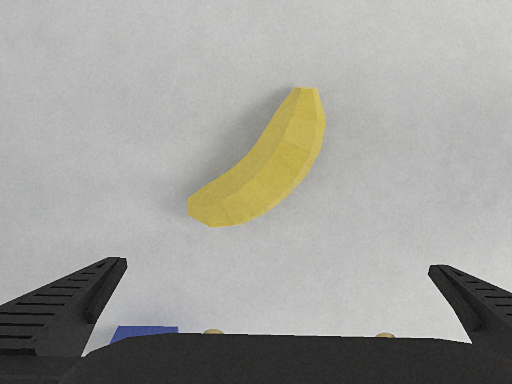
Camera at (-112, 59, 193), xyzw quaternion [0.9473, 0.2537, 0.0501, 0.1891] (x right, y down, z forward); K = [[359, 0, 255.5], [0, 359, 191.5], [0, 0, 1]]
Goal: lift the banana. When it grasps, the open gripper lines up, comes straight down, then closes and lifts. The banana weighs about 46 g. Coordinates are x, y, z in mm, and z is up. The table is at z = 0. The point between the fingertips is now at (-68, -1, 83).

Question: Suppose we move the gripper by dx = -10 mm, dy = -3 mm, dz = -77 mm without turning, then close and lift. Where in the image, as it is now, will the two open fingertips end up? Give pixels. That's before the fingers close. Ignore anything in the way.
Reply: (154, 180) and (350, 185)

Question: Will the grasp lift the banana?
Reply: Yes.

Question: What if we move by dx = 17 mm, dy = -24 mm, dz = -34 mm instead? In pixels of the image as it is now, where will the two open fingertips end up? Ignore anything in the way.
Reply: (165, 274) and (391, 279)

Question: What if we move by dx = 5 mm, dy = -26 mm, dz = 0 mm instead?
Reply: (114, 317) and (395, 323)

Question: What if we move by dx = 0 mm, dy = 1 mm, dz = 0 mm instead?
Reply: (128, 260) and (429, 267)

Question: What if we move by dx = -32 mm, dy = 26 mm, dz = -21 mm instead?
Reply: (93, 143) and (384, 150)
